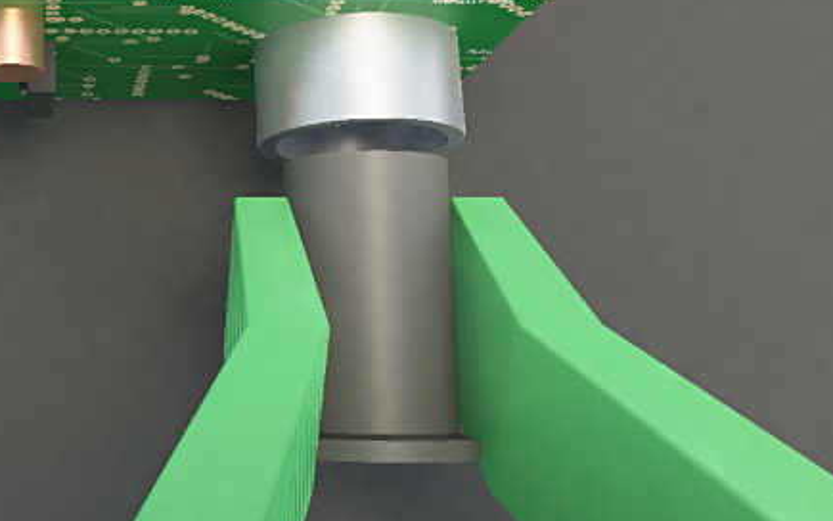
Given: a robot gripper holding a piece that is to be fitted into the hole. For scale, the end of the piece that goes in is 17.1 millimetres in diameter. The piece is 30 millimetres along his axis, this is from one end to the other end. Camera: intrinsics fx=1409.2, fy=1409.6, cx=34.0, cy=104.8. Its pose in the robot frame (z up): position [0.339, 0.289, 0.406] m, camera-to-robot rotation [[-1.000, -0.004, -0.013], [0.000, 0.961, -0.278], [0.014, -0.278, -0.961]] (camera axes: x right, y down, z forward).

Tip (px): (364, 162)
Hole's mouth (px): (360, 144)
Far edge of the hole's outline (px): (361, 164)
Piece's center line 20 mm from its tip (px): (371, 352)
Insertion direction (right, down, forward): [0.00, -0.96, 0.28]
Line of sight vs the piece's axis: 81.9°
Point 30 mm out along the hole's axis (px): (379, 428)
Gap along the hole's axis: 2 mm
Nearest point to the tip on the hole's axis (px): (361, 165)
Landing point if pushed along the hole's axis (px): (363, 142)

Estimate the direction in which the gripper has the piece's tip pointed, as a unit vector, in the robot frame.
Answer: [-0.01, -1.00, 0.10]

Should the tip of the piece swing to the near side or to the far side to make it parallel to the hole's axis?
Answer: Far side

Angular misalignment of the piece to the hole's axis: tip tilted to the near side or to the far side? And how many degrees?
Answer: Near side, 5.4°

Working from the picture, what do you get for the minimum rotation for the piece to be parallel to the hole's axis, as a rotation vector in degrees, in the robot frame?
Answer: [6, 0, 0]

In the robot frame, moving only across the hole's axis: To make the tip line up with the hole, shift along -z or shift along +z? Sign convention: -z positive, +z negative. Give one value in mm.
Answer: 1

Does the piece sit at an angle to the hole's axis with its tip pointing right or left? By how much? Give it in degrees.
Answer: Right, 1.7°

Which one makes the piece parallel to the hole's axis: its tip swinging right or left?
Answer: Left
